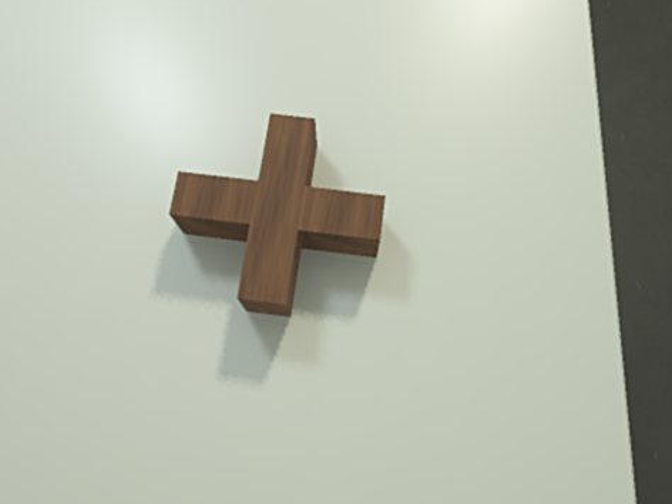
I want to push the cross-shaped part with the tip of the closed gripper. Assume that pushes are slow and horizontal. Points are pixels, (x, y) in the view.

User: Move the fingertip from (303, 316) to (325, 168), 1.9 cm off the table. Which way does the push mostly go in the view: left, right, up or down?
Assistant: up

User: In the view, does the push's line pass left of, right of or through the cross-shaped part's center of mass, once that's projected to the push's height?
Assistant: Right of it

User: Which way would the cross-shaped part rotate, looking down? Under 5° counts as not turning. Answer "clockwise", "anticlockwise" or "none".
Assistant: anticlockwise
